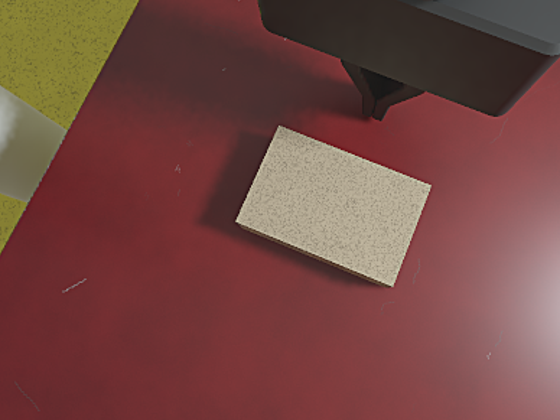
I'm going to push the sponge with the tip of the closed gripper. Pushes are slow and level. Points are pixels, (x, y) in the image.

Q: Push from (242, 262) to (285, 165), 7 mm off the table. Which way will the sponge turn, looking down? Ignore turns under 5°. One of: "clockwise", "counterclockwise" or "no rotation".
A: clockwise
